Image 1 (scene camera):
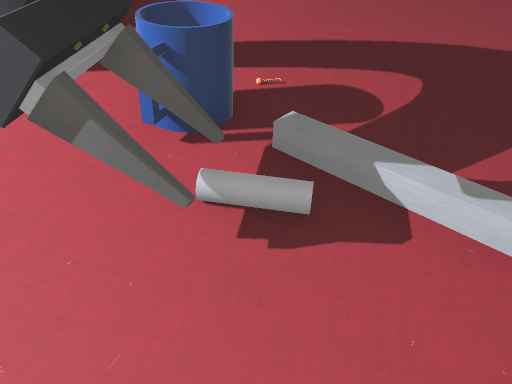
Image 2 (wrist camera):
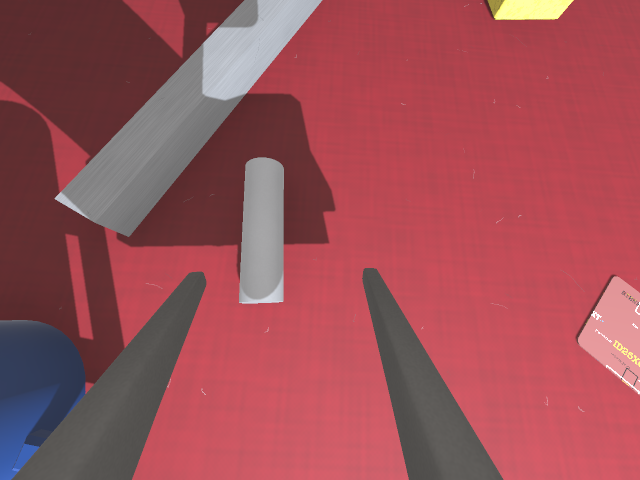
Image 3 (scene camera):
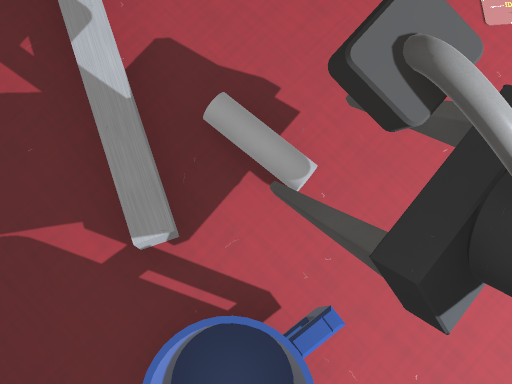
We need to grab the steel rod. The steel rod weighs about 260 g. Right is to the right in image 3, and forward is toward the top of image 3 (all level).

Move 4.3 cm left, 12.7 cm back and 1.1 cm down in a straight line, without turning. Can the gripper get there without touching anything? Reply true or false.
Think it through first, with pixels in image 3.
Path of the gripper's tip: [312, 142] to [242, 353]
Height above the table: 3.6 cm to 2.5 cm
After 3.1 cm, a finger hits the mug at [330, 305].
Answer: false
